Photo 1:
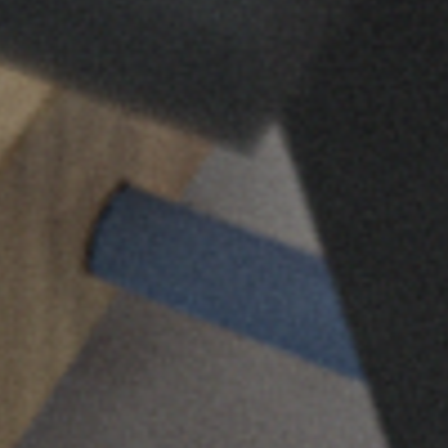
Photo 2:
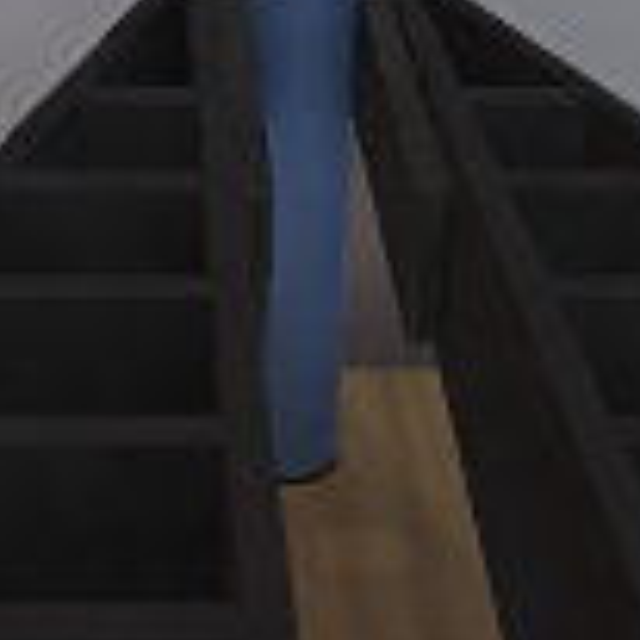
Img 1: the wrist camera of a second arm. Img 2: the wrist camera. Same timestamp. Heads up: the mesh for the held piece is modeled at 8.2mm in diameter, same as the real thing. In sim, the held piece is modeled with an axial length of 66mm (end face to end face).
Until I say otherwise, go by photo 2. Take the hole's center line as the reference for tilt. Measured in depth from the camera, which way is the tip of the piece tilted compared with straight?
Away from the camera

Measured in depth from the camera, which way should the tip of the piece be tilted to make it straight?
Toward the camera

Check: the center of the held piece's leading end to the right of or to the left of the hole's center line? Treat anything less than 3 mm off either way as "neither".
neither

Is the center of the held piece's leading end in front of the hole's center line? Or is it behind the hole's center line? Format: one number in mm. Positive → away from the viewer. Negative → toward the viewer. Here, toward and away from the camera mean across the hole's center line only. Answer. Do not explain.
0.1
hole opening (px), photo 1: [106, 227]
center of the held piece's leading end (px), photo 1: [110, 229]
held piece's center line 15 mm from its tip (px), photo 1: [276, 294]
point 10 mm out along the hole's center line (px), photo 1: [216, 274]
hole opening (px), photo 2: [286, 452]
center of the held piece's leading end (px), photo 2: [286, 448]
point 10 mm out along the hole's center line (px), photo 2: [288, 343]
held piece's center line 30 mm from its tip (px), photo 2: [297, 114]
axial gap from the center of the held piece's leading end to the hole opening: 0.3 mm
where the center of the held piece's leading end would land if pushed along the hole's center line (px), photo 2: [285, 451]
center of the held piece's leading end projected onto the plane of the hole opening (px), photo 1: [106, 228]
